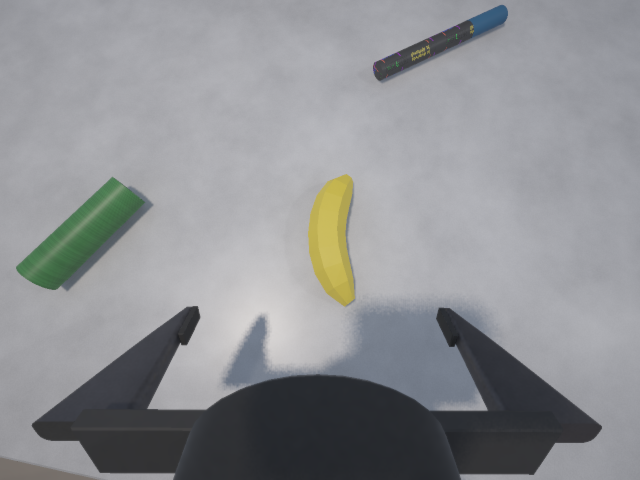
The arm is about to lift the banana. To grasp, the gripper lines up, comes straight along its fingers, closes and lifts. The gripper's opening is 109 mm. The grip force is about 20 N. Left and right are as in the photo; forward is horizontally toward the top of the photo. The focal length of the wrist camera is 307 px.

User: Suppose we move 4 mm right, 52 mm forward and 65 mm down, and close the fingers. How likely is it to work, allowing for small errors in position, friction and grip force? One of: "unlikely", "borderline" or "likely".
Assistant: borderline
